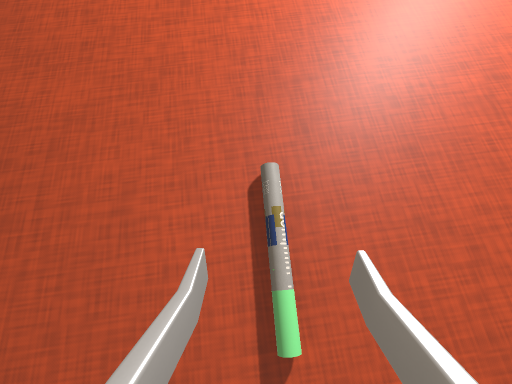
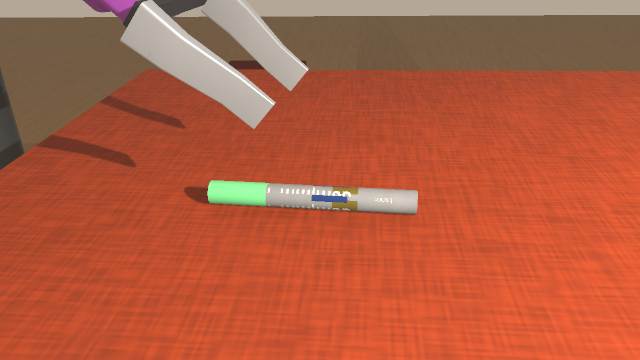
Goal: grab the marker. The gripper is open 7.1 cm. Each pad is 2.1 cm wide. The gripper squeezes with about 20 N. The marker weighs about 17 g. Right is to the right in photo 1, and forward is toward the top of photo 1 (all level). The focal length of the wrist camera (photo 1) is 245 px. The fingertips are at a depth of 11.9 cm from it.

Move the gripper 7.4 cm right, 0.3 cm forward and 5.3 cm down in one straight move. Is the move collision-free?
Yes.

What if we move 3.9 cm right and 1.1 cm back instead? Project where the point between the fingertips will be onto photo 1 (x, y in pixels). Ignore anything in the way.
(363, 289)

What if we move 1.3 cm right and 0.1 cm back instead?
(306, 266)

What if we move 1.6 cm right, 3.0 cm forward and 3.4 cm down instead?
(298, 221)

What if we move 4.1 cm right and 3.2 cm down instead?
(341, 269)
